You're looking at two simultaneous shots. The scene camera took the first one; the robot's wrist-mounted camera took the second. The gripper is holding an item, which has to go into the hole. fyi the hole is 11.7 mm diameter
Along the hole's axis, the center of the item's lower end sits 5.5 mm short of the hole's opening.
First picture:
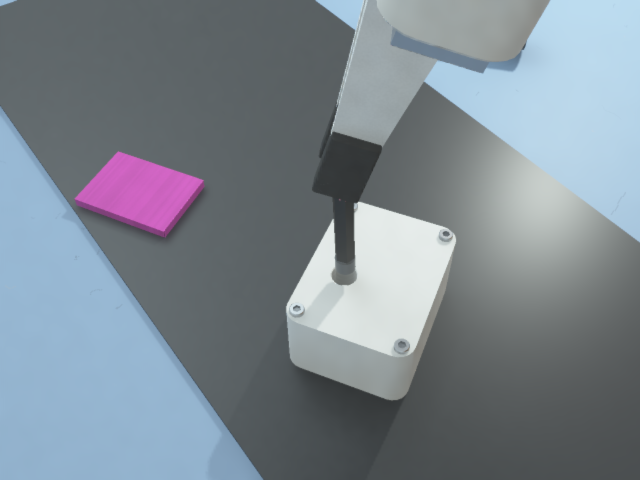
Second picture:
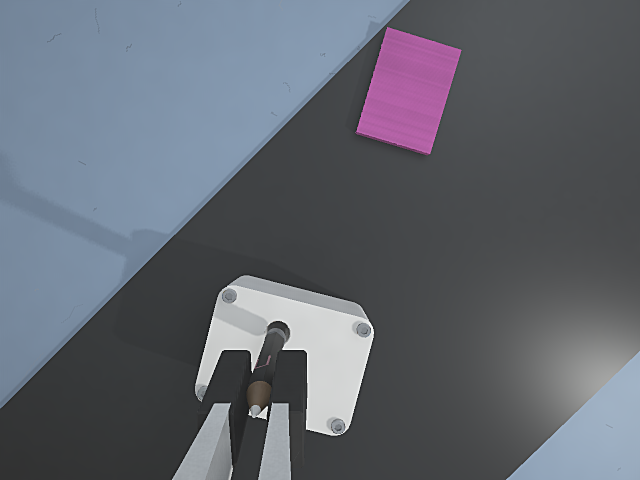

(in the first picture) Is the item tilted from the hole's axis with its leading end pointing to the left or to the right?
Right
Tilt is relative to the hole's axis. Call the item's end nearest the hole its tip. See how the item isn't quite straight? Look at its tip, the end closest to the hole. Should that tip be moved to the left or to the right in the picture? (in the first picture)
Left
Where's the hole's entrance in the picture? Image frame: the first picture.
(344, 274)
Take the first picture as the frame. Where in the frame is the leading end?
(345, 268)
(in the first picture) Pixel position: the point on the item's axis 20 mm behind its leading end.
(344, 238)
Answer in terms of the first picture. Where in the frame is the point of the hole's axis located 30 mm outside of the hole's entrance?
(345, 232)
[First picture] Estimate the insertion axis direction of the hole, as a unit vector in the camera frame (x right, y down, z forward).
[0.00, 0.65, 0.76]
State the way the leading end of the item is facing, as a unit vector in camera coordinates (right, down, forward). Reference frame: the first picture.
[0.04, 0.67, 0.74]
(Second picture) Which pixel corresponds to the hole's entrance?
(277, 333)
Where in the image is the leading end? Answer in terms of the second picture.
(275, 337)
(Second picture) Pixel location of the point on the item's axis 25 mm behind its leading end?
(271, 351)
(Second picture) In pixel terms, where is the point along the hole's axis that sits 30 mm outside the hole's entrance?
(271, 352)
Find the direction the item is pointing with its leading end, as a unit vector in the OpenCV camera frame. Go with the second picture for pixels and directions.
[-0.04, 0.00, 1.00]
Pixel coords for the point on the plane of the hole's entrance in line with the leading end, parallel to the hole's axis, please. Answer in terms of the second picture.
(276, 334)
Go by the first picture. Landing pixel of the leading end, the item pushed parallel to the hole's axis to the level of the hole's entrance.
(345, 275)
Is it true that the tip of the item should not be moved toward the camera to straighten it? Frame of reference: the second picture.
No
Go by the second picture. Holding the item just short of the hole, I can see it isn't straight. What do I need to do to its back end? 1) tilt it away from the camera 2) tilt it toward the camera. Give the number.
1
